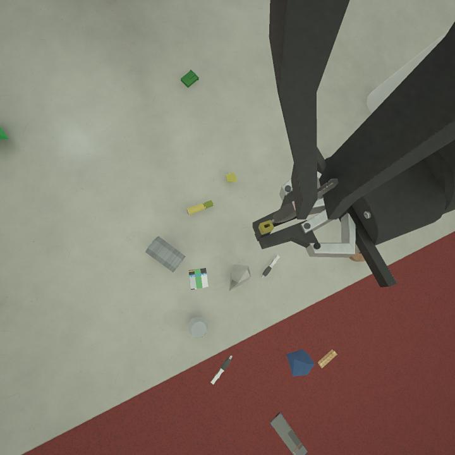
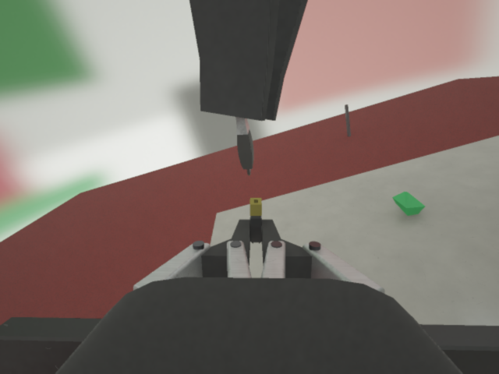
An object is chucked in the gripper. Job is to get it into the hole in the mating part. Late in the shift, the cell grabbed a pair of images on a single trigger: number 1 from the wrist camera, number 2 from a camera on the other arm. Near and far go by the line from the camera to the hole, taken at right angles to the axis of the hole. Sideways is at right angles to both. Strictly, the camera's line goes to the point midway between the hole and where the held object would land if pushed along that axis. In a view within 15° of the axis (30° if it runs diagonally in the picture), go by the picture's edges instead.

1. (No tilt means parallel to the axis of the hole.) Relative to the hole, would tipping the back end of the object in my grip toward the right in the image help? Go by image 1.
No
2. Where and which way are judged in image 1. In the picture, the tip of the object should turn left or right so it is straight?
right
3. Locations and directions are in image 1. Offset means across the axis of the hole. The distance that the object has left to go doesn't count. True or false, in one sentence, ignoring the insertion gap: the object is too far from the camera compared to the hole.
False, it is not too far from the camera.
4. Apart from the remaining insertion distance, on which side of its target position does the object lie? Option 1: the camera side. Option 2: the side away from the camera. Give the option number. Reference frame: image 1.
1
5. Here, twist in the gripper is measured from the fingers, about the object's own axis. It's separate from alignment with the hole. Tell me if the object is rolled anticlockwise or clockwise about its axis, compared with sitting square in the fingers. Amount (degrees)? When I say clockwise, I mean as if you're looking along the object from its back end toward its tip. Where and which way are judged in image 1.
Unclear from this view: probably between 3° anticlockwise and 50° anticlockwise. A closer look or another angle would help.
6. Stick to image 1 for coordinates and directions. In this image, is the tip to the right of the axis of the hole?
Yes
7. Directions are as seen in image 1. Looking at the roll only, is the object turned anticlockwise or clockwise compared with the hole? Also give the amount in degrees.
Hard to tell from this view: somewhere between 28° clockwise and 20° anticlockwise. I'd look again from closer, or from another side.
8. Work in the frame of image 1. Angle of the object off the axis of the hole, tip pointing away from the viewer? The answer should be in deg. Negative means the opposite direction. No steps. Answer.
-13
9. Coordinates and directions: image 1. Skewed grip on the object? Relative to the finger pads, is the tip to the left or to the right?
Left
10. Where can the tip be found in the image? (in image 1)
(272, 222)
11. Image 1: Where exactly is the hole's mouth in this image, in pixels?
(267, 225)
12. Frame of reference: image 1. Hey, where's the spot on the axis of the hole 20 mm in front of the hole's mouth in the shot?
(274, 213)
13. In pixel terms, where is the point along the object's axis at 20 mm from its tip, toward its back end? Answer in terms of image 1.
(293, 208)
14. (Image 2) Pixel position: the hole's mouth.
(255, 201)
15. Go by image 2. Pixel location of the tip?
(249, 174)
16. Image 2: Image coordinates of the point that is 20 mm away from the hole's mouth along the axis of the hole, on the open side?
(255, 163)
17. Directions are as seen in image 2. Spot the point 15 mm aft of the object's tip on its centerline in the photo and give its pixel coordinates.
(245, 148)
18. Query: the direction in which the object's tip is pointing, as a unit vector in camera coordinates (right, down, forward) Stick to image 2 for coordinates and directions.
[0.12, 0.76, 0.64]
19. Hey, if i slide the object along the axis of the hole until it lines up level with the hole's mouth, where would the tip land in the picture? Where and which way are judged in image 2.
(250, 200)
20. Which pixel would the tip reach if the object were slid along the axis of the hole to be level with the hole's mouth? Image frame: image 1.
(267, 230)
